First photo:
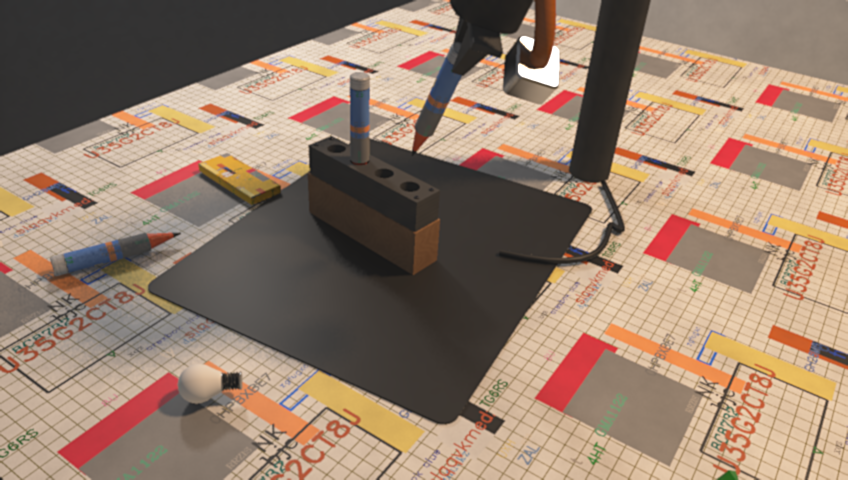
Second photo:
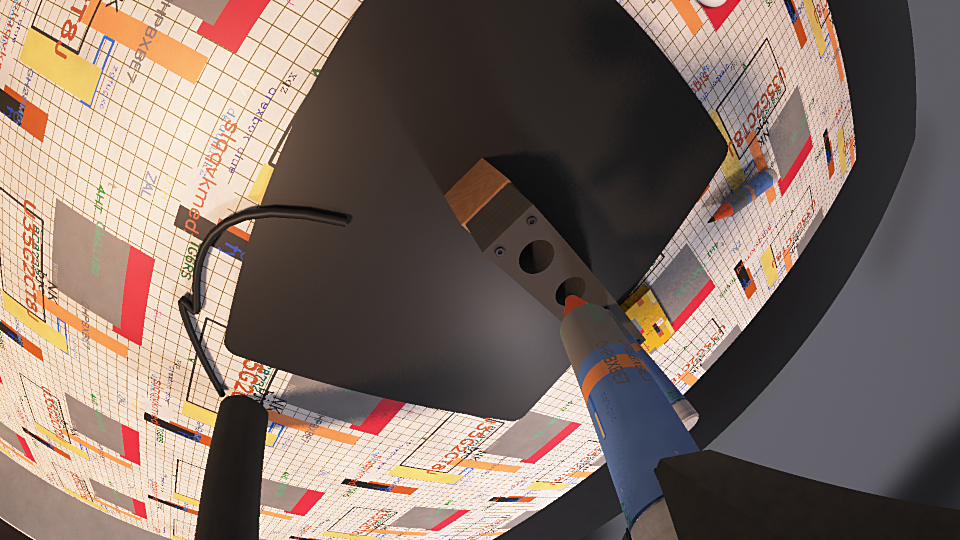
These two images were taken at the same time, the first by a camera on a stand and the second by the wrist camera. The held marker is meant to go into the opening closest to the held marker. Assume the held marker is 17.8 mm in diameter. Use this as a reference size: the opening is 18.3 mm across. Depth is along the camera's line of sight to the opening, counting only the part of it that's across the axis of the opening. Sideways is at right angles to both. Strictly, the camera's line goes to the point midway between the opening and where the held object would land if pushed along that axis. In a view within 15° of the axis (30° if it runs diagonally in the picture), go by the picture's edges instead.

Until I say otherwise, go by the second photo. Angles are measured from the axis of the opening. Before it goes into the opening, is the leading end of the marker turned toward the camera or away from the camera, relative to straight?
away

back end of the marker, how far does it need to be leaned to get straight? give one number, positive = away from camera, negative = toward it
+21°

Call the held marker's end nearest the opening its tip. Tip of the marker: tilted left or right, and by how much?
Right by 5°
